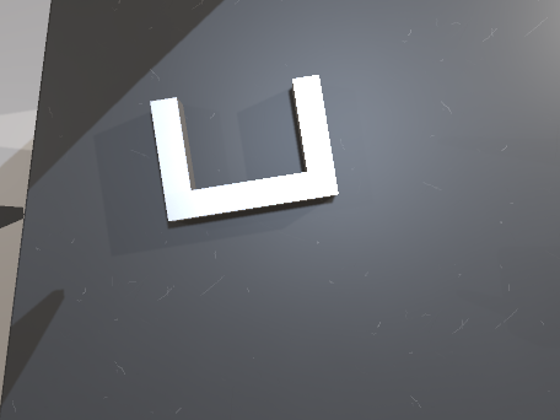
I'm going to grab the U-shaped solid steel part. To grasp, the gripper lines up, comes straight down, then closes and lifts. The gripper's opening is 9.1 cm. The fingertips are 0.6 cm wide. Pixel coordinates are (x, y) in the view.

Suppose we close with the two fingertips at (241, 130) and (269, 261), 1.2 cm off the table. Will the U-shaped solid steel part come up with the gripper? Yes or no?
Yes
